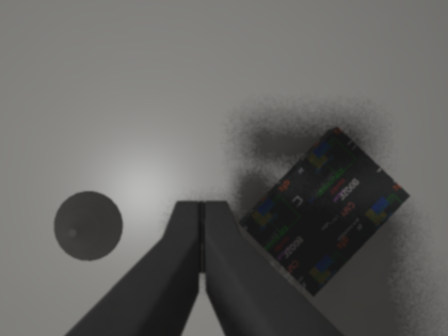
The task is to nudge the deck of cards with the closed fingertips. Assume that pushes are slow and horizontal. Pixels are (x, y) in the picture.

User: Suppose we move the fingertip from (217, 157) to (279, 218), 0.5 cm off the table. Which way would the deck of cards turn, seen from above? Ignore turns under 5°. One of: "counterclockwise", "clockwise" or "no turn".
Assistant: counterclockwise
